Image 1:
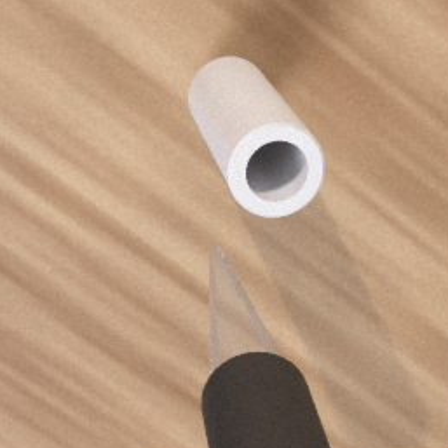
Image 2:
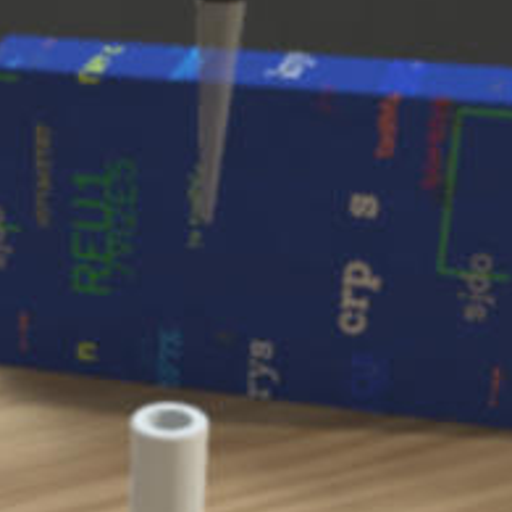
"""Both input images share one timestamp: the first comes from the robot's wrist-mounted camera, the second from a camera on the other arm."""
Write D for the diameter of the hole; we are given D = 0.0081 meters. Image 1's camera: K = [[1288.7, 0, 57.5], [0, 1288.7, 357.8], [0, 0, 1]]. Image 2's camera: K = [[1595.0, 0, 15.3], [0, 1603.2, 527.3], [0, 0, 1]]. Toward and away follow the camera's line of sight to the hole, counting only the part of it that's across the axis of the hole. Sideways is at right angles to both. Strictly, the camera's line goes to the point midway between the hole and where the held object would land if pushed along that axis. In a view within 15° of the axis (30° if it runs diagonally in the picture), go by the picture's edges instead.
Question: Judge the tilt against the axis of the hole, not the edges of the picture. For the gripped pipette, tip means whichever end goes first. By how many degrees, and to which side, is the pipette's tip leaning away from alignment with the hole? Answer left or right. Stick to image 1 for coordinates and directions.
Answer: 2 degrees, right

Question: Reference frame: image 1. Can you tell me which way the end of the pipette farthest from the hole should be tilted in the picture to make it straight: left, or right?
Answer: Right

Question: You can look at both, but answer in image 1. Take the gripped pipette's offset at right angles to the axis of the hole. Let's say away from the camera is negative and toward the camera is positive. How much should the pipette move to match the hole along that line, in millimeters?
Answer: -6.1 mm

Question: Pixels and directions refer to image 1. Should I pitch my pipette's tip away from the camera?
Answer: No.

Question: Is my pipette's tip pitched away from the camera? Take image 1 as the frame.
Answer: Yes.

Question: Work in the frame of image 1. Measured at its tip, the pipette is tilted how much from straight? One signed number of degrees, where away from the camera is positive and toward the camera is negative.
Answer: +2°

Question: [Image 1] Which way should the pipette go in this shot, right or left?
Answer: It should go right.
